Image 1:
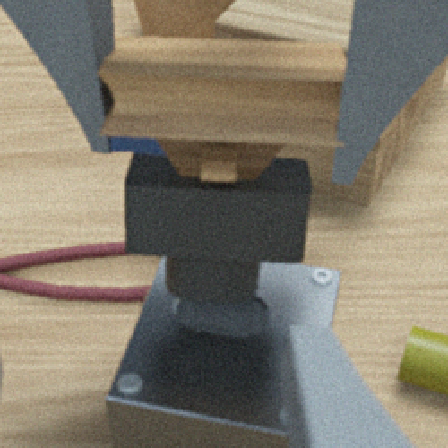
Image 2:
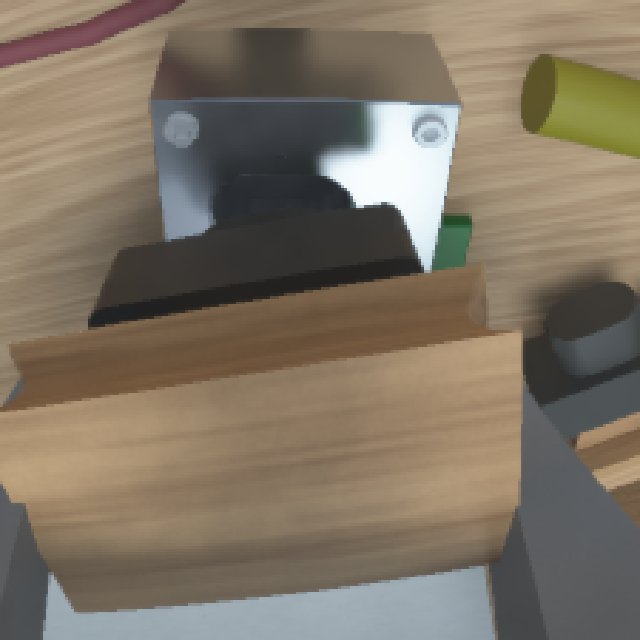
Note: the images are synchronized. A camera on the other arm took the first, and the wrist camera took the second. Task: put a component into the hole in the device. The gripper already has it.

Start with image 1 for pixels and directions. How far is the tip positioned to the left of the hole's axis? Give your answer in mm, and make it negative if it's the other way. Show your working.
Tip at [211, 288], hole at [221, 310]
Gap along the axis ≈ 9.8 mm
Pushed straight in, it lands at [211, 311]
Its miss has a component of 10.0 px to the left
Scale that way ≈ 3.41 px/mm
Offset = 10.0 / 3.41 = 2.9 mm
Answer: +2.9
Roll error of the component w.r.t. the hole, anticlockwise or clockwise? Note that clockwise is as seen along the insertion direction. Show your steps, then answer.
Across its tip, its midline runs from [167, 285] to [255, 290]
Matched to the hole, that would run from [168, 281] to [254, 295]
So it's rolled about 11° anticlockwise
Answer: Anticlockwise
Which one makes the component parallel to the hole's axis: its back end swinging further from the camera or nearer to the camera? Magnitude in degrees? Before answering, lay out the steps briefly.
If it were straight, the component would be seen about 45° from end-on
It's seen about 59° from end-on
Its back end leans 59 - 45 = 14° further from the camera, so its tip points nearer to the camera
Answer: Nearer, 14 degrees
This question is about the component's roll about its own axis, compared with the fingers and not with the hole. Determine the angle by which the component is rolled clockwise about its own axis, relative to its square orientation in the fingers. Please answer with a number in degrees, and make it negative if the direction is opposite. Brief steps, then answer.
Across its tip, its midline runs from [167, 285] to [255, 290]
Square in the fingers, that would run from [168, 281] to [254, 295]
So it's rolled about 11° anticlockwise
Answer: -11
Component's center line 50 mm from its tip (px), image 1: [221, 118]
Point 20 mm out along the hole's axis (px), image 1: [221, 261]
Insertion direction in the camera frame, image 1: [0.06, 0.68, 0.73]
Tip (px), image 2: [266, 249]
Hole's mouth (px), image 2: [281, 213]
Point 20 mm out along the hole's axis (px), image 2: [282, 282]
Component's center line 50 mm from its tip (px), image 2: [263, 416]
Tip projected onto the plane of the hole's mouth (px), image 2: [267, 217]
